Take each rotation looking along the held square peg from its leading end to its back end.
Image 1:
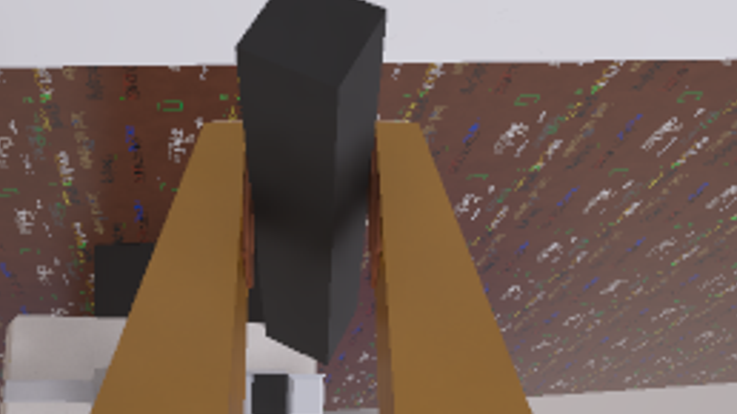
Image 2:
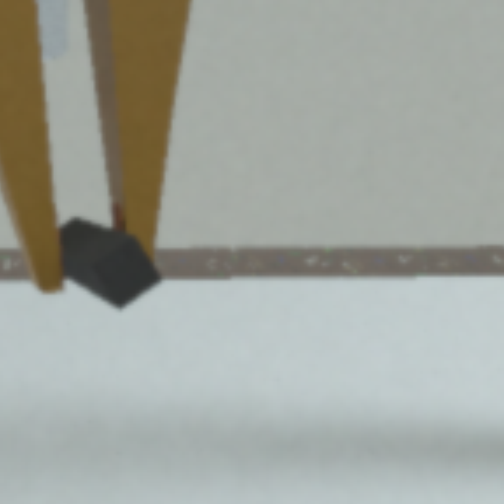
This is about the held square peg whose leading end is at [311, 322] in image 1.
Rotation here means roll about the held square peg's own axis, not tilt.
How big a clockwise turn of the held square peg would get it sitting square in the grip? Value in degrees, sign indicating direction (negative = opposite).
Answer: 27
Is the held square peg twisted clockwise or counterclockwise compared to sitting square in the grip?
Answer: Counterclockwise
